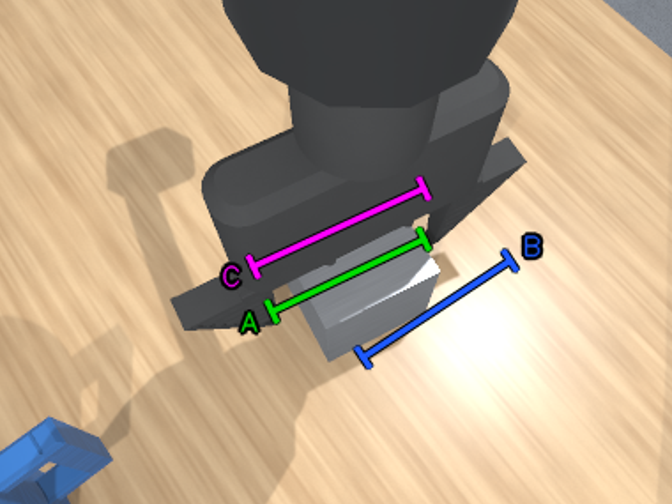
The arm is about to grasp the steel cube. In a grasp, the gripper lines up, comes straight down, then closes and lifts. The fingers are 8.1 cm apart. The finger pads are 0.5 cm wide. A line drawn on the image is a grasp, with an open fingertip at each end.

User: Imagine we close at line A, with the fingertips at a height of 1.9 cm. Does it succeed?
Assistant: Yes.
